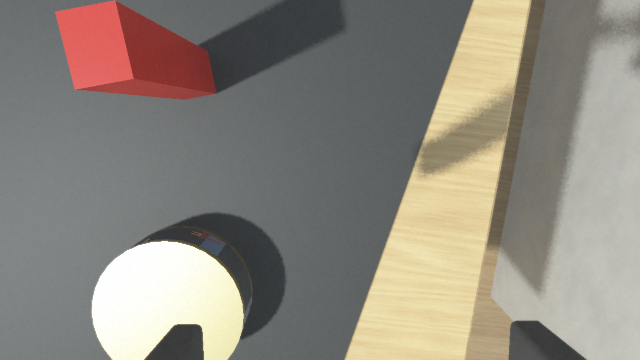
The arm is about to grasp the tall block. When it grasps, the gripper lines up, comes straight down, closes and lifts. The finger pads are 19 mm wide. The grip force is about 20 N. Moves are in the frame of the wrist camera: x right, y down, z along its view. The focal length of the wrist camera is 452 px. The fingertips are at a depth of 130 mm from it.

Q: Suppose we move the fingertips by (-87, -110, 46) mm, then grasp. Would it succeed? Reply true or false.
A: true
